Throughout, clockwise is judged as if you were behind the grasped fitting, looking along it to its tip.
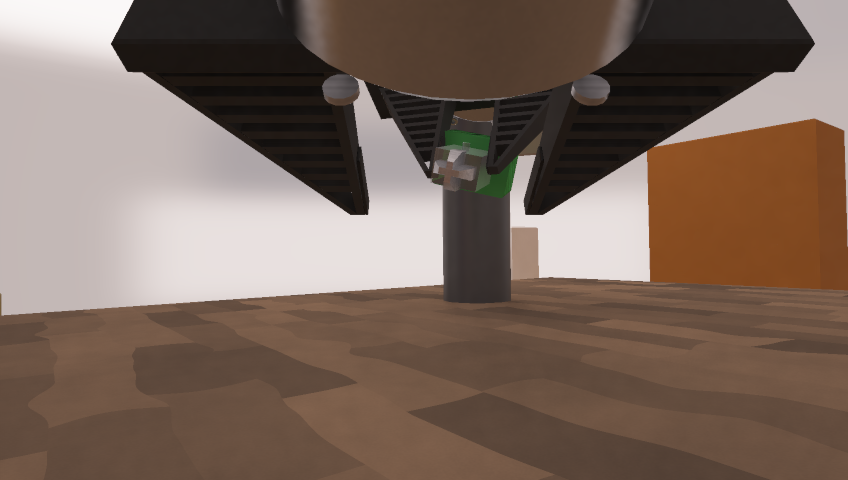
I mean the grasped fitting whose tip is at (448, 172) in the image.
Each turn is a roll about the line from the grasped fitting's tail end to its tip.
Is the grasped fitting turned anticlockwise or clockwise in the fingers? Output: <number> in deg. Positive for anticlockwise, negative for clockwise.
15

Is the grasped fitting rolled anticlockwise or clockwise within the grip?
anticlockwise
